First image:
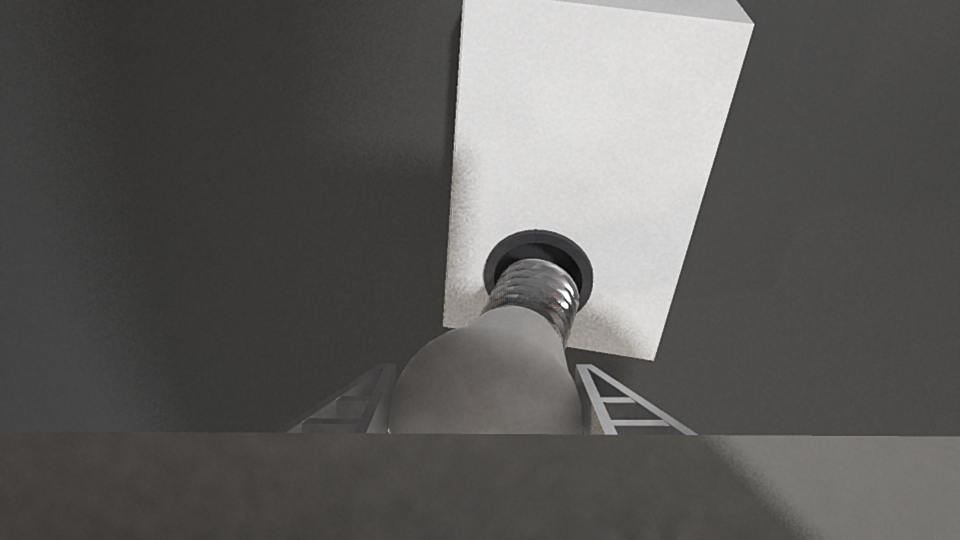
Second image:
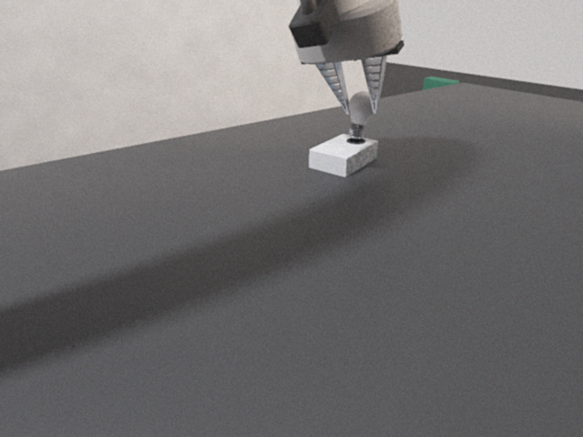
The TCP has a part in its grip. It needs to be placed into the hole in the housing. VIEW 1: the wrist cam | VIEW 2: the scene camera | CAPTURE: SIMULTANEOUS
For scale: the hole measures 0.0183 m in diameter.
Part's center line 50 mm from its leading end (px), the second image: (365, 92)
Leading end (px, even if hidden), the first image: (538, 292)
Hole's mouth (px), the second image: (356, 140)

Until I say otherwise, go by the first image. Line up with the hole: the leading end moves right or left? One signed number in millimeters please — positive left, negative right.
+0.5

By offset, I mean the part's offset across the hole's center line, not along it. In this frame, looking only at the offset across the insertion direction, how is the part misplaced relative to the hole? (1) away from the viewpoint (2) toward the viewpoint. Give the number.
2
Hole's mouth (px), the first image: (537, 280)
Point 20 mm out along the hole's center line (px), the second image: (357, 123)
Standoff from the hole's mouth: 5.2 mm
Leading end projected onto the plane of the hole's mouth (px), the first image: (540, 278)
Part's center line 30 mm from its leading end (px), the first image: (496, 395)
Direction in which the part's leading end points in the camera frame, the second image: [-0.11, 0.83, 0.55]
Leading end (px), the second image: (355, 136)
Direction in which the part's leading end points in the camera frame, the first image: [0.30, -0.53, 0.79]

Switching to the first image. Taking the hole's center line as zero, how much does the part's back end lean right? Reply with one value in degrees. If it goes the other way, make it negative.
-8
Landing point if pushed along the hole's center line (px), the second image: (355, 140)
